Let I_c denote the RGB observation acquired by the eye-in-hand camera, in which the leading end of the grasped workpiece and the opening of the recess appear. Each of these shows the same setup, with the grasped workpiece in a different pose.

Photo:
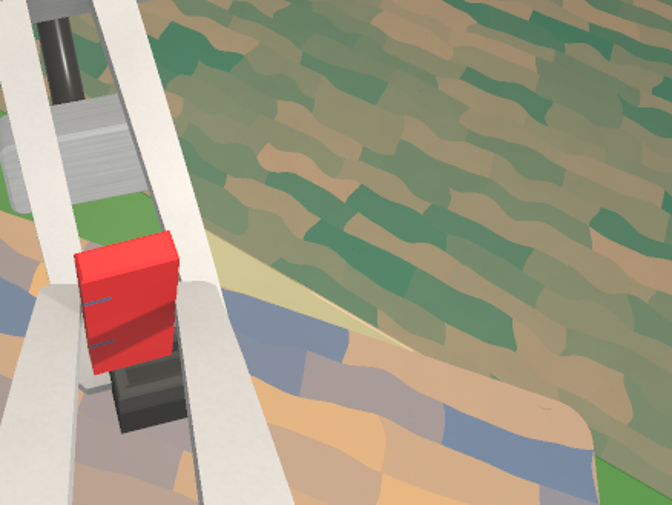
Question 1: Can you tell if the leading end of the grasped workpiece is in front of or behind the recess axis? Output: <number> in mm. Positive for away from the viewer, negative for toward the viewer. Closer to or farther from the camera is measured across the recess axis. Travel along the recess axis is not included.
-1.4
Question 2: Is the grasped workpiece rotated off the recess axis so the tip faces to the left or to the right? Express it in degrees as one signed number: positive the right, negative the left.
0
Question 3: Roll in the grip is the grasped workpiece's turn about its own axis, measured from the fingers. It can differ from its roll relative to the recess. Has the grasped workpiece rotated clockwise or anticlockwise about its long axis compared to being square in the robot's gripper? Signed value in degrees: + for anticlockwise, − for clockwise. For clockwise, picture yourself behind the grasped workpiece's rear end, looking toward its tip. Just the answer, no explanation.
14
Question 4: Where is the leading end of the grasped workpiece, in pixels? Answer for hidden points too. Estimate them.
(129, 353)
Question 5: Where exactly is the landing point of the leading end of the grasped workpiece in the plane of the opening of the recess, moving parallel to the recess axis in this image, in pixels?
(130, 363)

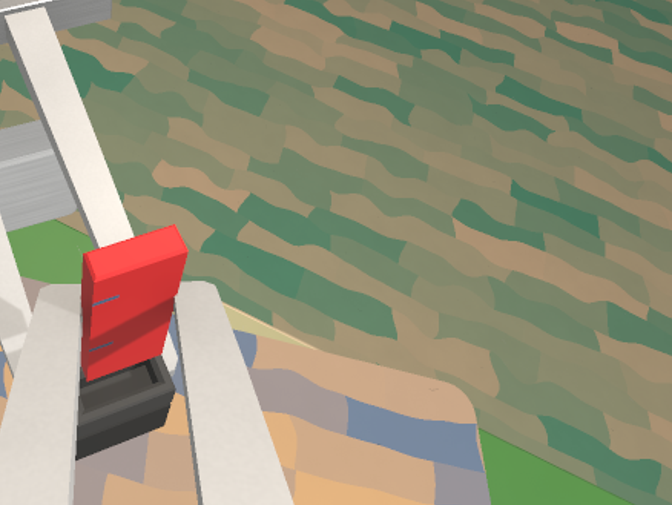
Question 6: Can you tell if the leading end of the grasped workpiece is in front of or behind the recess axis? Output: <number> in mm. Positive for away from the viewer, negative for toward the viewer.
-0.1
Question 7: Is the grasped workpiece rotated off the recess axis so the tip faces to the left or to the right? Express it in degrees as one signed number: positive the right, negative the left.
0
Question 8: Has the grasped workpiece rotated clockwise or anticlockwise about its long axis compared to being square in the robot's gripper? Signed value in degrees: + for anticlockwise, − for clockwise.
20
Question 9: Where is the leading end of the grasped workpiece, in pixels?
(119, 356)
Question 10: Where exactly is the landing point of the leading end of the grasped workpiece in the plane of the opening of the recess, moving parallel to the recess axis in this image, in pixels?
(116, 379)

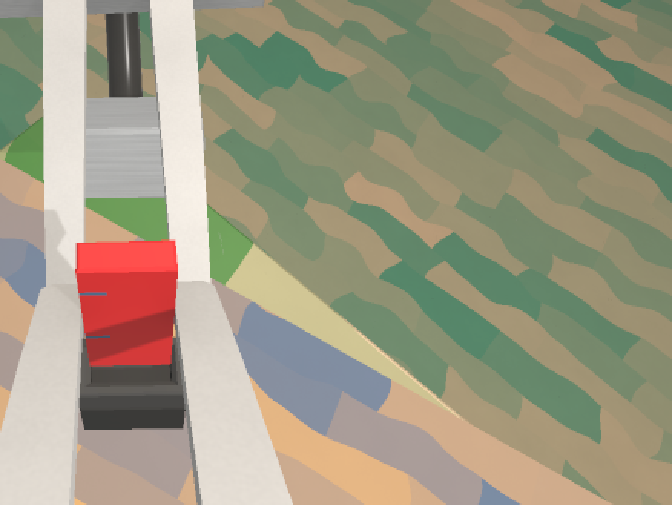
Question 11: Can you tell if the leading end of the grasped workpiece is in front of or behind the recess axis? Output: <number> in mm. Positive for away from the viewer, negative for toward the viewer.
0.0
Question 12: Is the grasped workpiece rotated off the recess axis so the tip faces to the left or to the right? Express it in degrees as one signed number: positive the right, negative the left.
-1
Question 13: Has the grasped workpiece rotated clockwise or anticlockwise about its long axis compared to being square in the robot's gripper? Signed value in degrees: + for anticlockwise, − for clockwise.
0
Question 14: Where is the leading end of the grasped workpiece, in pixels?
(129, 353)
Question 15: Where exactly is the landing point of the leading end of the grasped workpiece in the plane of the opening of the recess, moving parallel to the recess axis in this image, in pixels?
(130, 365)

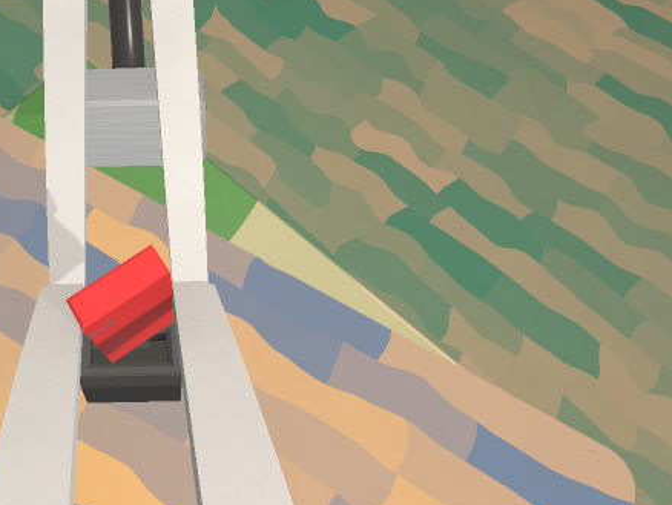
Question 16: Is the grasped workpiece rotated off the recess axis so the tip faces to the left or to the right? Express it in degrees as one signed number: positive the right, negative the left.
4
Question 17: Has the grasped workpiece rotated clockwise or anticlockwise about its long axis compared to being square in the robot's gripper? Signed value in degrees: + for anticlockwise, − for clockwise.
30
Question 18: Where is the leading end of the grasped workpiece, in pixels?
(139, 329)
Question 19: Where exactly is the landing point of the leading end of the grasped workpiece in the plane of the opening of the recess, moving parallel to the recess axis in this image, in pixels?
(140, 346)

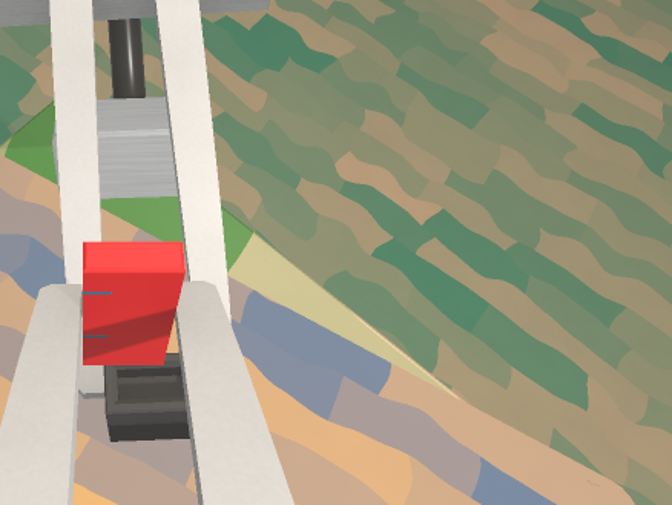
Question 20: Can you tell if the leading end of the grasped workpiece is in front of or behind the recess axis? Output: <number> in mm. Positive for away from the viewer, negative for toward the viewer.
1.5
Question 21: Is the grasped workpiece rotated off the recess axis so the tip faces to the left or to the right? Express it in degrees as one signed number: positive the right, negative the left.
-4
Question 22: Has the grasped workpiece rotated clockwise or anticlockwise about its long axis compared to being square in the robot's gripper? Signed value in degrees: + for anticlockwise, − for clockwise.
0
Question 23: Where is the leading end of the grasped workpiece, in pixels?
(122, 352)
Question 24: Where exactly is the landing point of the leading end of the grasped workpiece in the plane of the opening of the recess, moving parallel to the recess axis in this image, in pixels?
(124, 373)

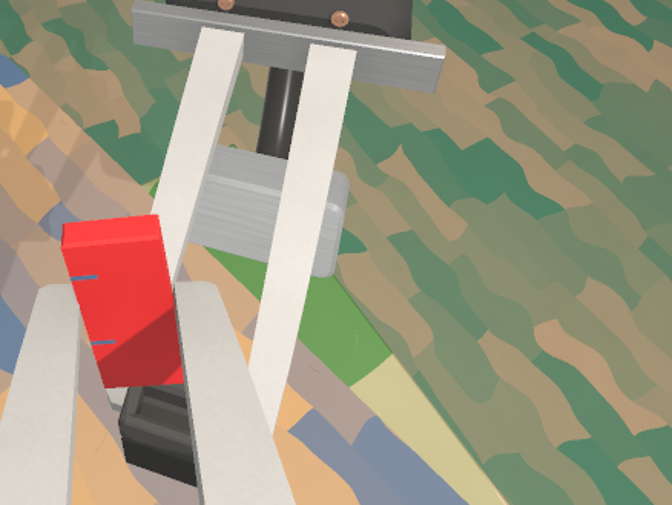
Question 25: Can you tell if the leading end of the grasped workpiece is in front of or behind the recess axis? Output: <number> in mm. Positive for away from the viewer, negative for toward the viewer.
1.9
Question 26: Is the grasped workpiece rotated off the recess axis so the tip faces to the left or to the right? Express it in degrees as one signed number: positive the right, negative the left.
4
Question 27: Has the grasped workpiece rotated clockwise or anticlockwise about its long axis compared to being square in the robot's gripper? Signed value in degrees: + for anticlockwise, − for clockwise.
-1
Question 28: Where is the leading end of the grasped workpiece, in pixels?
(145, 374)
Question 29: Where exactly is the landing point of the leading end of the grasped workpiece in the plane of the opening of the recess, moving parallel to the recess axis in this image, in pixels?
(148, 400)

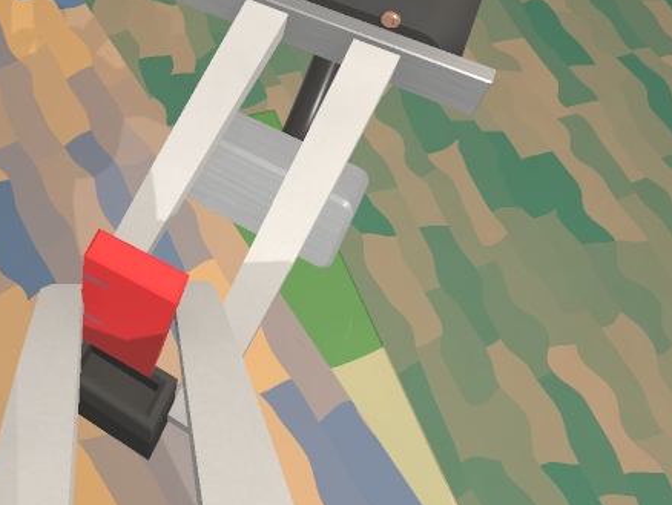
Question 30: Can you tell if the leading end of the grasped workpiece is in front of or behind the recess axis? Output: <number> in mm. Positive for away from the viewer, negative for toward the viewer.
2.2
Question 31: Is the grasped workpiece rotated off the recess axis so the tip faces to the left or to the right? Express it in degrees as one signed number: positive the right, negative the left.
-4
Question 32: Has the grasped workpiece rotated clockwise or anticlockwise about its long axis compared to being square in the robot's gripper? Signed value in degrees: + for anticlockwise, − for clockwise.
-28
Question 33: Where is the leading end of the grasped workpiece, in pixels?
(119, 346)
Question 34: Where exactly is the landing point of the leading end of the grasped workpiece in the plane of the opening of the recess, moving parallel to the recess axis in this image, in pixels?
(119, 362)

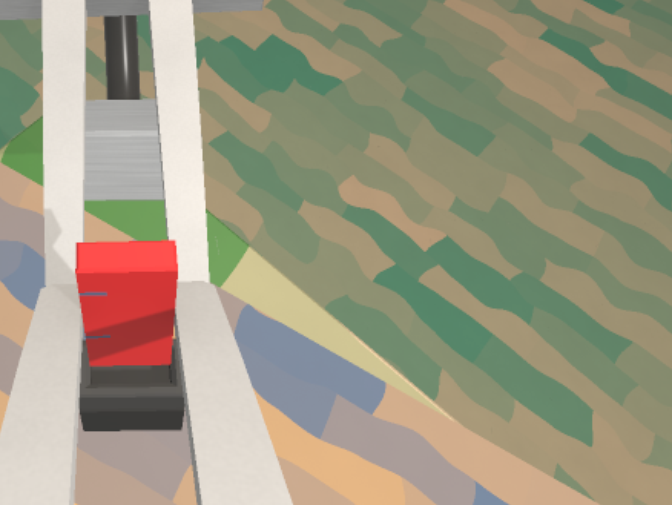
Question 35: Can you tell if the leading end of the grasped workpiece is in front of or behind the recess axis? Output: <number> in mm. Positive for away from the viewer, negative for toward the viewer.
0.0
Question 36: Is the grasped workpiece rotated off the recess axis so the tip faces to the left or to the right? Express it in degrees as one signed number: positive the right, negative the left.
0
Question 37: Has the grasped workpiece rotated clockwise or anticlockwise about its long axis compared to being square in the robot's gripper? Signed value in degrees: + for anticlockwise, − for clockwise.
0
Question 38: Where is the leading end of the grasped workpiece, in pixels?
(129, 353)
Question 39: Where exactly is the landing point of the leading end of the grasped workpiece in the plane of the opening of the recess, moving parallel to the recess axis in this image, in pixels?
(130, 366)
